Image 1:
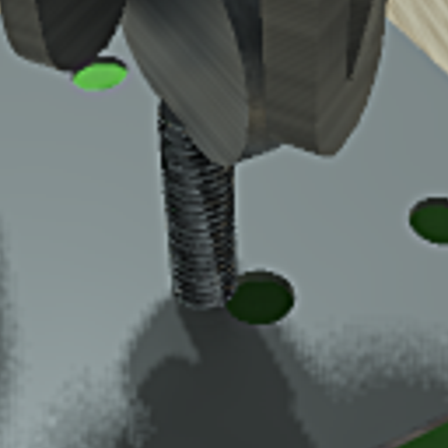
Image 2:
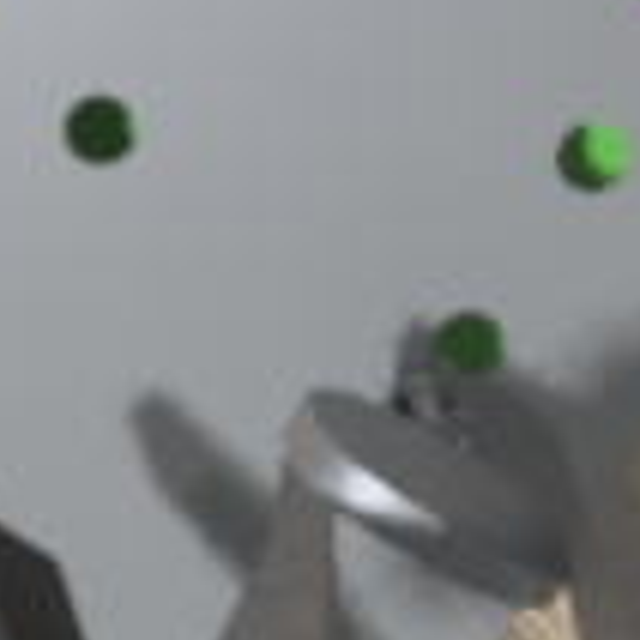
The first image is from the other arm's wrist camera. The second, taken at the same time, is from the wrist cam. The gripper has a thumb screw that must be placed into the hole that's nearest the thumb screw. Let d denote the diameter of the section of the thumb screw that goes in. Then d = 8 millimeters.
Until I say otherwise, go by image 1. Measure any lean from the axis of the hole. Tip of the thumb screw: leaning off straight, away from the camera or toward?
Toward
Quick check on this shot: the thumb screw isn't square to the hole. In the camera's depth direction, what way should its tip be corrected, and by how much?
Away from the camera, 2°
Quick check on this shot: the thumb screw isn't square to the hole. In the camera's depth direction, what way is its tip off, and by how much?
Toward the camera, 2°
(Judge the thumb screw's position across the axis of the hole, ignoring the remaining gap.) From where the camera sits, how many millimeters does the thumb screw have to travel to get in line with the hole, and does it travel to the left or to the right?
7 mm, to the right
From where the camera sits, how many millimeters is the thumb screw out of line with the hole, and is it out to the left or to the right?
7 mm, to the left
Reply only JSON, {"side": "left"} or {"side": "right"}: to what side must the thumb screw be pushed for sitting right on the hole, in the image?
{"side": "right"}
